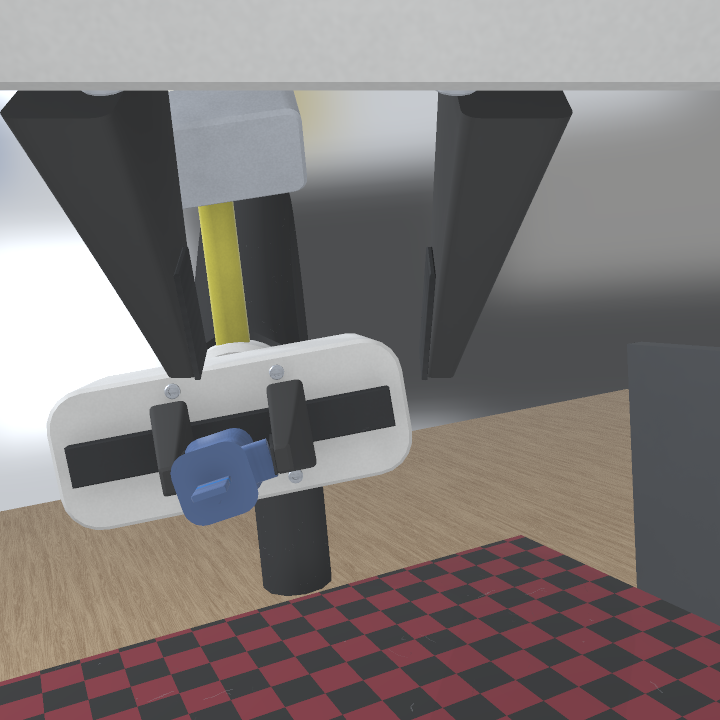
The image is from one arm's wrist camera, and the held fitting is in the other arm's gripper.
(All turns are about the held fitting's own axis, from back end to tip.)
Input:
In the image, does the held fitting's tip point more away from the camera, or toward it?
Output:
toward
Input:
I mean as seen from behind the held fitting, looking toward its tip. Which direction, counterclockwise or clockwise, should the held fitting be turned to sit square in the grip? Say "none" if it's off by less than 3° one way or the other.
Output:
counterclockwise
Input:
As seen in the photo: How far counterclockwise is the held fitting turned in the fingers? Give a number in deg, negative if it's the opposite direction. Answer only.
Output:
8
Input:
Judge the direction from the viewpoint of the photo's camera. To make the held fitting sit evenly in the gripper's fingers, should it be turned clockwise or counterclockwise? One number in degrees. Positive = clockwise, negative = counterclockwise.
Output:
8
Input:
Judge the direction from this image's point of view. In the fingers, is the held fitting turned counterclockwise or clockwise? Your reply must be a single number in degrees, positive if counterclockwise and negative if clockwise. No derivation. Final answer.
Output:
8
